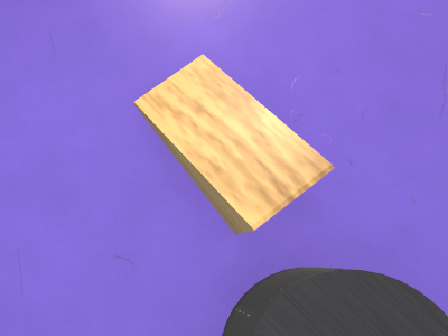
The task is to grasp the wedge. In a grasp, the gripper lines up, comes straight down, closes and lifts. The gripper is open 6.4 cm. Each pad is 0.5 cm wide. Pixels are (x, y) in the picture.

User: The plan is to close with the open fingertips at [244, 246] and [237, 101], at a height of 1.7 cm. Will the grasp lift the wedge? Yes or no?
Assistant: No
